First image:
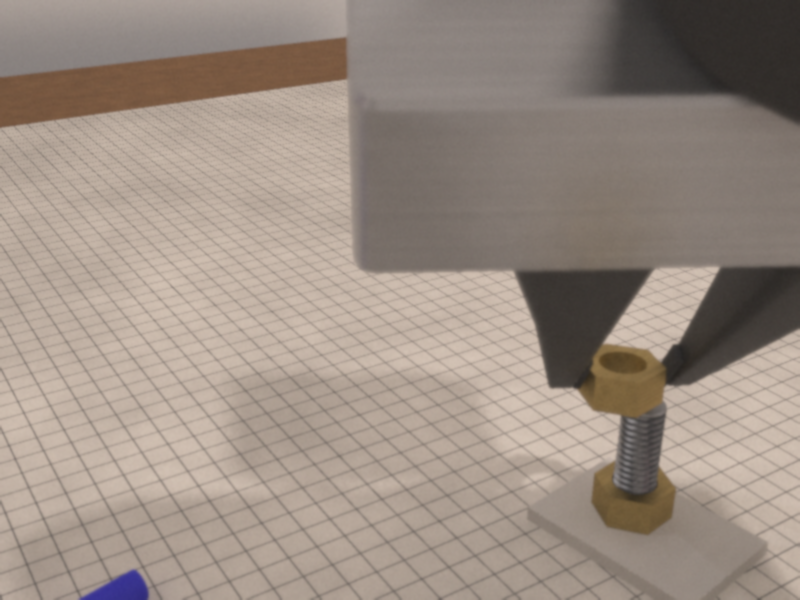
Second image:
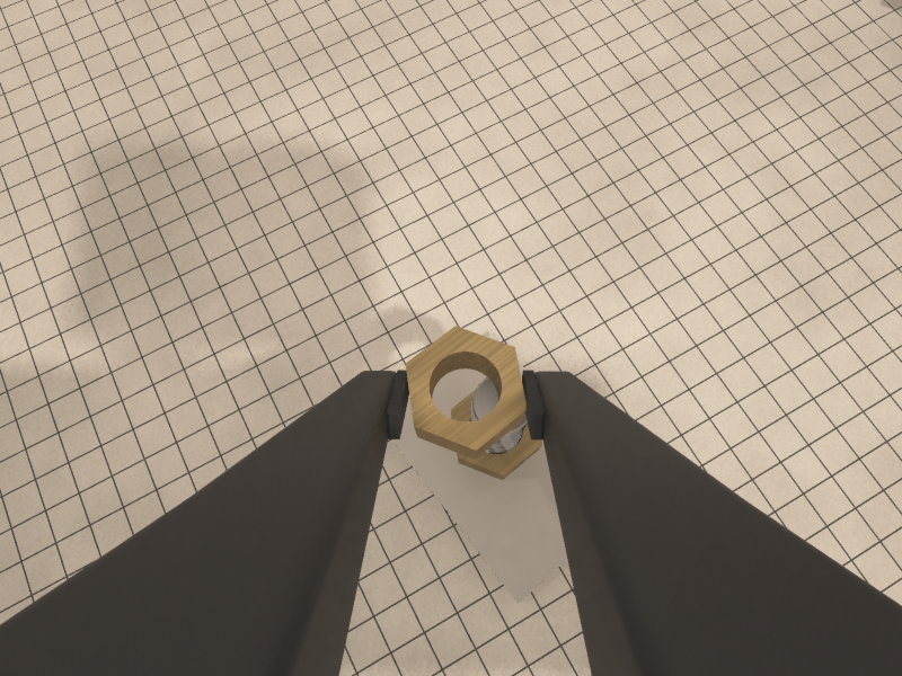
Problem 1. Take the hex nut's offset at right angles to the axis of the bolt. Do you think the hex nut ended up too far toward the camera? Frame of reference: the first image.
Yes

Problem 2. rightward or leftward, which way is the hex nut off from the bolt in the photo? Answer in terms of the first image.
leftward
